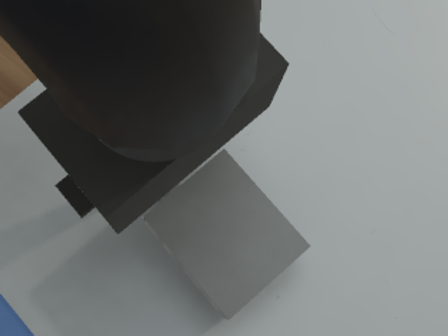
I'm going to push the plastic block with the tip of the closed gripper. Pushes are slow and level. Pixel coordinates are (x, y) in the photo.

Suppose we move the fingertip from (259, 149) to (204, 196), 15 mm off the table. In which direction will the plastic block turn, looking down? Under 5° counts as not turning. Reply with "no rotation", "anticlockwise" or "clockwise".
anticlockwise
